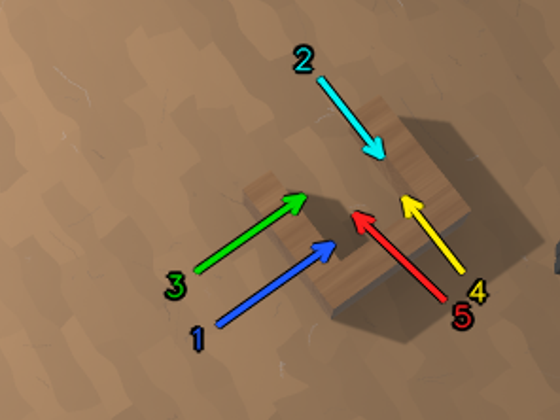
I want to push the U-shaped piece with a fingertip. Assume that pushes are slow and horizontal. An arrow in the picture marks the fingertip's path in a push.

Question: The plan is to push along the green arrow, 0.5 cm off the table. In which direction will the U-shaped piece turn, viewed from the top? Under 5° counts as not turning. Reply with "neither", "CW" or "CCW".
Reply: CW
